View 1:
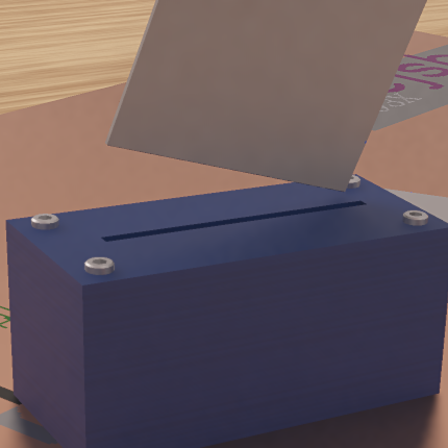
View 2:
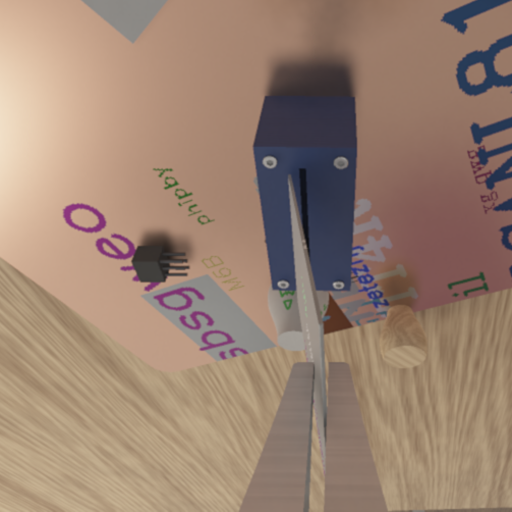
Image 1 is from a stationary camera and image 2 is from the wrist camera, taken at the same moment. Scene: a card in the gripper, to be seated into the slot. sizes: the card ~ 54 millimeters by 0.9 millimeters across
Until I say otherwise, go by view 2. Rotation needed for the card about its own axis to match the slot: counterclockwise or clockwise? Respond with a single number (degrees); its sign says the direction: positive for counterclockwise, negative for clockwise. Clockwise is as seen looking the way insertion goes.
-1
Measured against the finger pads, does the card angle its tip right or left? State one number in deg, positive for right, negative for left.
-10
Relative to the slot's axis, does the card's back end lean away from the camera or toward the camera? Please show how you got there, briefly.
If it were straight, the card would be seen about 45° from end-on
It's seen about 28° from end-on
Its back end leans 45 - 28 = 17° toward the camera, so its tip points away from the camera
So: Toward
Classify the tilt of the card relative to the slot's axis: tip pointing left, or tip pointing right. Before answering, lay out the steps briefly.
Tip at (294, 241)
50 mm back along its center line: (308, 322)
If it were straight, that would be at (282, 357)
The difference has a component of 22.1 px right
At about 3.38 px/mm, that's 22.1 / 3.38 = 6.5 mm
Its back end leans asin(6.5 / 50) = 7° that way, so its tip points left
So: Left
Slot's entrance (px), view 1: (240, 220)
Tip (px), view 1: (231, 169)
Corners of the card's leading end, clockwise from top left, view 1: (111, 144), (337, 189), (339, 191), (113, 147)
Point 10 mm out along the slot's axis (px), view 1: (241, 169)
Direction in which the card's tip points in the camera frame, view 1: [-0.39, 0.84, 0.38]
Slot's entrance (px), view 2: (305, 226)
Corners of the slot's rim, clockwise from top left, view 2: (298, 168), (306, 168), (310, 273), (305, 273)
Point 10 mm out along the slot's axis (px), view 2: (304, 244)
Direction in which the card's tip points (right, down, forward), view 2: [-0.16, -0.47, 0.87]
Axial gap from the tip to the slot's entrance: 8.8 mm
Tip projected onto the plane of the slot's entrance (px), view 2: (295, 226)
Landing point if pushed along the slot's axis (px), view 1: (230, 214)
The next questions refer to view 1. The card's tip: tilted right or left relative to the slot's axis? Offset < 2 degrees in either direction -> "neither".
Left
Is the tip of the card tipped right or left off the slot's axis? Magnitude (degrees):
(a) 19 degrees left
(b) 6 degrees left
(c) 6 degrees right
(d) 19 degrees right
a
